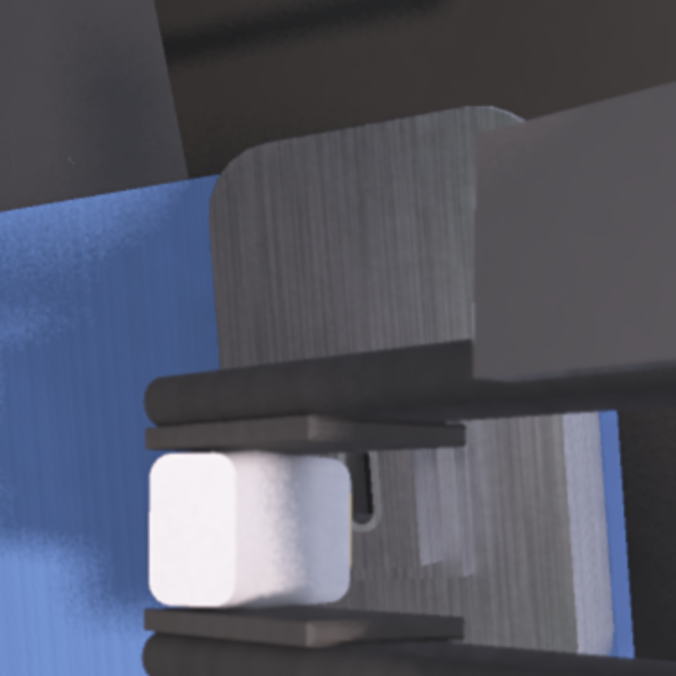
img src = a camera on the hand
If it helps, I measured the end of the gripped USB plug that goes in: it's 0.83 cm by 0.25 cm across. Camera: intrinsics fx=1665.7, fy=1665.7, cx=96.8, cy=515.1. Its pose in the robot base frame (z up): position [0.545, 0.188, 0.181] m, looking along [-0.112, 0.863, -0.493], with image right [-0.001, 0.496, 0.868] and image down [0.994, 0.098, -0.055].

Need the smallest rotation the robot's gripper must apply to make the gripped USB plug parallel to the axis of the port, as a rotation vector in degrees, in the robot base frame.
[0, 0, 4]

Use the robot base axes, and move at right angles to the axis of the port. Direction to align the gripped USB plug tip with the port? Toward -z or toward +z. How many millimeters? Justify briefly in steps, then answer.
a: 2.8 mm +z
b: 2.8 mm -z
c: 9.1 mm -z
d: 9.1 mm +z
Move toward the bottom of the picture ≈ -4.1 mm, along [0.98, 0.16, 0.10]
Move away from the viewer ≈ 8.7 mm, along [0.10, 0.02, -1.00]
z: -4.1 × 0.1 + 8.7 × -1.0 = -9.1 mm
Answer: c

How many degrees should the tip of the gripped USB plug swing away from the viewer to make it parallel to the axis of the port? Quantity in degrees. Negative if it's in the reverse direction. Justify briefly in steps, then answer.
If it were straight, the gripped USB plug would be seen about 22° from end-on
It's seen about 21° from end-on
Its tail end leans 22 - 21 = 1° toward the viewer, so its tip points away from the viewer
Answer: -1

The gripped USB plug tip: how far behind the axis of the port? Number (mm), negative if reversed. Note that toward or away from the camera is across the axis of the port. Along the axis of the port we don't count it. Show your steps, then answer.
Tip at (339, 530), port at (359, 484)
Gap along the axis ≈ 30.0 mm
Pushed straight in, it lands at (442, 509)
Its miss has a component of 77.6 px toward the viewer
Scale that way ≈ 8.96 px/mm
Offset = 77.6 / 8.96 = 8.7 mm
Answer: -8.7

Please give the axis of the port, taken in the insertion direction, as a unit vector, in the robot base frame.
[-0.16, 0.99, 0.00]

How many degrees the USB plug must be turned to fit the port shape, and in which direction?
3° counterclockwise

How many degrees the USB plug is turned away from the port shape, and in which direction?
3° clockwise

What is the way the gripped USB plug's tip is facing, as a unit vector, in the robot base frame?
[-0.09, 1.00, -0.01]

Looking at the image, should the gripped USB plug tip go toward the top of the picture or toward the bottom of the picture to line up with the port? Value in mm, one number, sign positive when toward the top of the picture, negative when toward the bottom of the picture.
4.1

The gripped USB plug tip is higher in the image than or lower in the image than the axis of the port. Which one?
lower

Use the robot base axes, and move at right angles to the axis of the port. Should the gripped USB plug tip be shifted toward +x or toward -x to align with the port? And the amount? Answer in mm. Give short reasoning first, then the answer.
Move toward the bottom of the picture ≈ -4.1 mm, along [0.98, 0.16, 0.10]
Move away from the viewer ≈ 8.7 mm, along [0.10, 0.02, -1.00]
x: -4.1 × 0.98 + 8.7 × 0.1 = -3.1 mm
Answer: -x, 3.1 mm
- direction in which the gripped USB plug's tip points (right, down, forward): [0.49, 0.01, 0.87]
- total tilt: 4°
